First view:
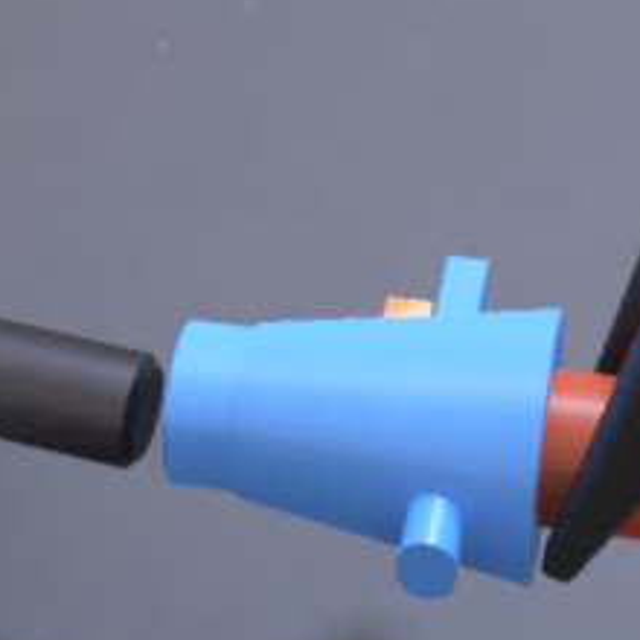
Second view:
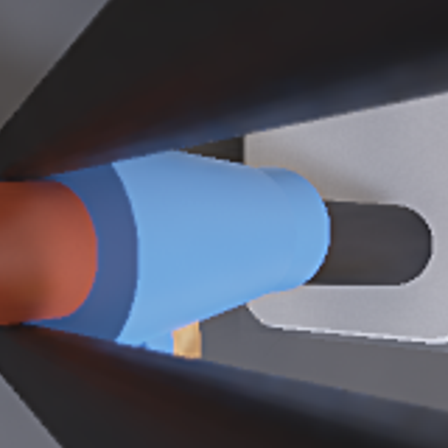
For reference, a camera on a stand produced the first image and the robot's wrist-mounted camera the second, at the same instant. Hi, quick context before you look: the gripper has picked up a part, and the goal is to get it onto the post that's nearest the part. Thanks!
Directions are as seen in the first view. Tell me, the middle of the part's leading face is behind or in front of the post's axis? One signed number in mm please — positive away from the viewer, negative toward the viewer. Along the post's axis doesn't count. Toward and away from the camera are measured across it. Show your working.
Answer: The first view: leading end at [180, 401], post at [148, 413]
The second view: leading end at [271, 229], post at [264, 240]
Let g be the gap along the axis, d the offset away from the first view's camera, and s the offset downward in the first view
s ≈ -2.7 mm
In the first view it looks 4.0 mm out along the axis: 0.98 g + 0.22 d = 4.0
In the second view it looks -2.1 mm across the axis (down is positive): 0.69 d - 0.72 s = -2.1
Solving: g = 5.4 mm, d = -5.9 mm
Answer: -5.9
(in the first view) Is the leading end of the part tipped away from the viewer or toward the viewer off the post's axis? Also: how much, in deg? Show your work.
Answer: If it were straight, the part would be seen about 78° from end-on
It's seen about 79° from end-on
Its rear end leans 79 - 78 = 1° away from the viewer, so its leading end points toward the viewer
Answer: toward, 1°
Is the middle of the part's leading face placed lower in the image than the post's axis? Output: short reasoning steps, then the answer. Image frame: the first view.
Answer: Leading end at [180, 401], post at [148, 413]
Gap along the axis ≈ 5.4 mm
Pushed straight on, it lands at [144, 393]
Its miss has a component of 19.0 px toward the top of the picture
Scale that way ≈ 7.08 px/mm
Offset = 19.0 / 7.08 = 2.7 mm
Answer: no
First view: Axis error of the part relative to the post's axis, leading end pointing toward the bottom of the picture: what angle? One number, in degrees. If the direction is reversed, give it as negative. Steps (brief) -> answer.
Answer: Leading end at [180, 401]
50 mm back along its center line: [536, 446]
If it were straight, that would be at [529, 483]
The difference has a component of 38.0 px toward the top of the picture
At about 7.31 px/mm, that's 38.0 / 7.31 = 5.2 mm
Its rear end leans asin(5.2 / 50) = 6° that way, so its leading end points toward the bottom of the picture
Answer: 6
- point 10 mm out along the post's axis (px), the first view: [215, 429]
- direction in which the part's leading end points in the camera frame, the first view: [-0.98, -0.12, 0.16]
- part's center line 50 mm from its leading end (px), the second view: [55, 248]
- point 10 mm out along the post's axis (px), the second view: [225, 238]
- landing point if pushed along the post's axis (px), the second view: [292, 230]
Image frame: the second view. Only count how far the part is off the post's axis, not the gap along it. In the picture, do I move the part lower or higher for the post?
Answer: Move it lower in the picture.
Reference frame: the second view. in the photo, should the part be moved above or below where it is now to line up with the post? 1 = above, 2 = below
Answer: 2
